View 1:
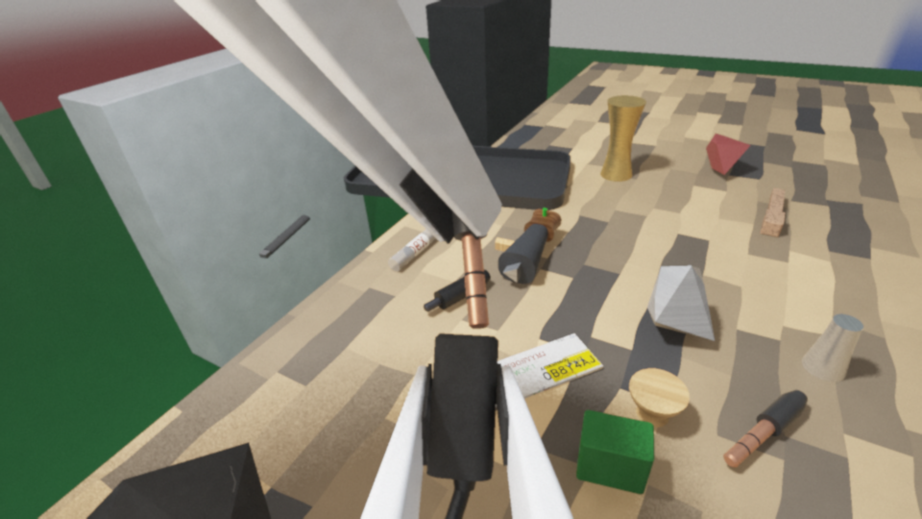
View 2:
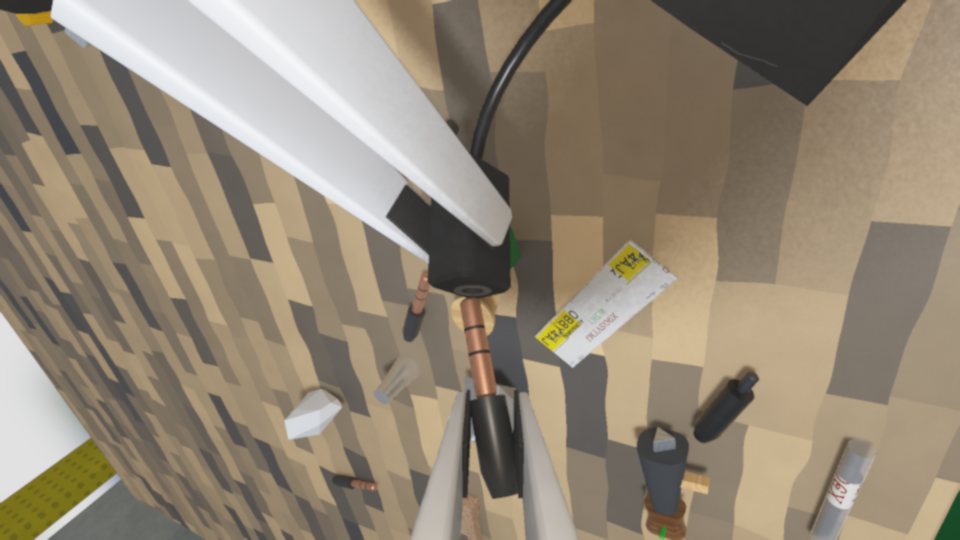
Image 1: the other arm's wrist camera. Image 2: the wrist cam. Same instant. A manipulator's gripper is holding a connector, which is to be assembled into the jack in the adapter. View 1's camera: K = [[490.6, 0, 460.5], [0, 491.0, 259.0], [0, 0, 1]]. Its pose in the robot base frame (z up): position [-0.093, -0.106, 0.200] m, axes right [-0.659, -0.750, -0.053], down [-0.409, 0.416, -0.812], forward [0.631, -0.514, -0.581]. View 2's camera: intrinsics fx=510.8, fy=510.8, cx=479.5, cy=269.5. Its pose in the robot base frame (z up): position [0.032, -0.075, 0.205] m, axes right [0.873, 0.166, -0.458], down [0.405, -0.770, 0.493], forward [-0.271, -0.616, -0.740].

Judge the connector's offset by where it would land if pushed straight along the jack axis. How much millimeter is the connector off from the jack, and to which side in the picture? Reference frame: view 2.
1.0 mm to the left
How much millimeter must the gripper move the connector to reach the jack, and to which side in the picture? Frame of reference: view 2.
1.0 mm to the right
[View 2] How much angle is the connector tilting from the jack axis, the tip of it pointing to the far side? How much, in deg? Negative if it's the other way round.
1
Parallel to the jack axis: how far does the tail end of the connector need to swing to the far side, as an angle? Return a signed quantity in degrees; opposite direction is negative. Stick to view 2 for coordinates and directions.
1
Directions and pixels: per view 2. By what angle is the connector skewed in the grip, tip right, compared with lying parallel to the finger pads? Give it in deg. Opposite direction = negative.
-11
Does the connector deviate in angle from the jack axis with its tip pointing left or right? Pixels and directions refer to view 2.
left
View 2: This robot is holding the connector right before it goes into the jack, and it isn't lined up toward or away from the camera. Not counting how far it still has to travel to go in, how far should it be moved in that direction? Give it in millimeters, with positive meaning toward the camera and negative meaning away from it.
+2.0 mm
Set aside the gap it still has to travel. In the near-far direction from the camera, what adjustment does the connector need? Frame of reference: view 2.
Move it nearer the camera.
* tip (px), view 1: (479, 328)
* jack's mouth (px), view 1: (471, 334)
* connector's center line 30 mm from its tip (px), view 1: (470, 236)
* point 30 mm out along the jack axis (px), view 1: (476, 238)
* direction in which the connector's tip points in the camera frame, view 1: [0.08, 0.96, -0.28]
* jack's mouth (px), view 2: (472, 290)
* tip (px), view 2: (469, 299)
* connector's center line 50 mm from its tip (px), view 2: (500, 471)
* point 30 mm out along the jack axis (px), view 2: (471, 391)
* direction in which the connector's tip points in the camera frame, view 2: [-0.18, -0.93, 0.33]
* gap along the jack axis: 2.2 mm
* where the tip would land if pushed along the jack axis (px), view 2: (469, 292)
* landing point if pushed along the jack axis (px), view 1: (478, 335)
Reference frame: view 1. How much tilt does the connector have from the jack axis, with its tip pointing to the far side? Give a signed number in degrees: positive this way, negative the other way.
-7
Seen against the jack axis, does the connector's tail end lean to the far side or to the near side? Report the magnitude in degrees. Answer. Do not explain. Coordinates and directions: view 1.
far side, 7 degrees
